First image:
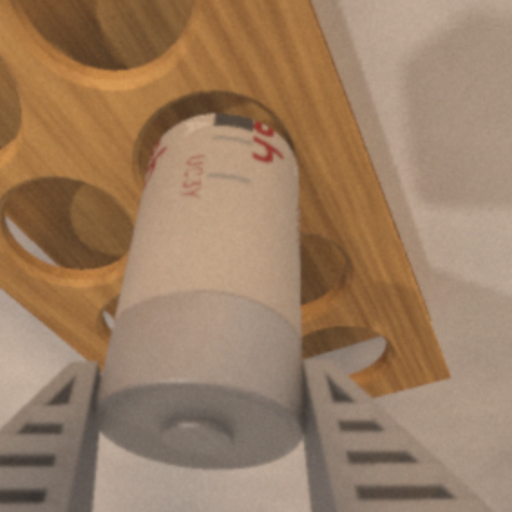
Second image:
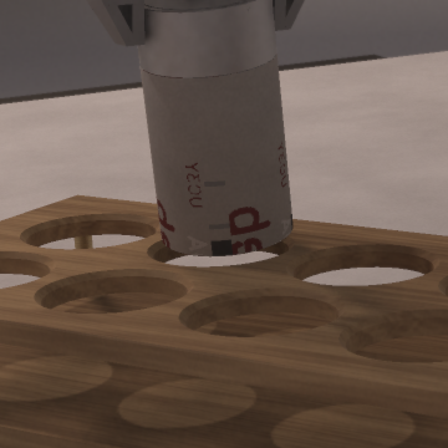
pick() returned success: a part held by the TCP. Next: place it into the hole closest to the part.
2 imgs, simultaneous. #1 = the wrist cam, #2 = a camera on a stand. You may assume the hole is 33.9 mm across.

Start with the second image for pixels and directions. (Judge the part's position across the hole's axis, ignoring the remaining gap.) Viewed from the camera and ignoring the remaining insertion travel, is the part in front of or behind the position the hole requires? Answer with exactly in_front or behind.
behind
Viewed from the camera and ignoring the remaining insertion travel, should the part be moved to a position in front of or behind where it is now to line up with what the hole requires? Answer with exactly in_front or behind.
in_front
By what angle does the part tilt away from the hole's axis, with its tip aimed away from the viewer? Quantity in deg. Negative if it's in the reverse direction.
7
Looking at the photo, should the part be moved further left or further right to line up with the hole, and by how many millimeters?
Further left, 2 mm
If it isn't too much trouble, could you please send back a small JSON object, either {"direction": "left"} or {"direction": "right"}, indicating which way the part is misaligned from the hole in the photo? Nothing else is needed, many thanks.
{"direction": "right"}
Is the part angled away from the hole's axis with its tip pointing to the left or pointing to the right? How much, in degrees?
2° right
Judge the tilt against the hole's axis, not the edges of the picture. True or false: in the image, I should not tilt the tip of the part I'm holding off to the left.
False
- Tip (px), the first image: (222, 178)
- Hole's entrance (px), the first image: (213, 168)
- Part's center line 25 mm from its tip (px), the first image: (214, 262)
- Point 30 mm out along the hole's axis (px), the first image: (214, 260)
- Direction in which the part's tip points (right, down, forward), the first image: [0.09, -0.81, 0.58]
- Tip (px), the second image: (227, 232)
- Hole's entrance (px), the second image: (220, 246)
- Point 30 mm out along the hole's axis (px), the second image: (212, 128)
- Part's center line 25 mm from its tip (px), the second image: (217, 137)
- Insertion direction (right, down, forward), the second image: [0.04, 0.95, 0.30]
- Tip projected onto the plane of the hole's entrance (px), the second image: (228, 245)
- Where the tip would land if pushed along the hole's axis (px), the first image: (222, 169)
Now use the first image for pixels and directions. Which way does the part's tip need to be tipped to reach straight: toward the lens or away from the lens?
Away from the lens, by 5°.
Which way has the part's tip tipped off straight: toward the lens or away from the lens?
Toward the lens, by 5°.
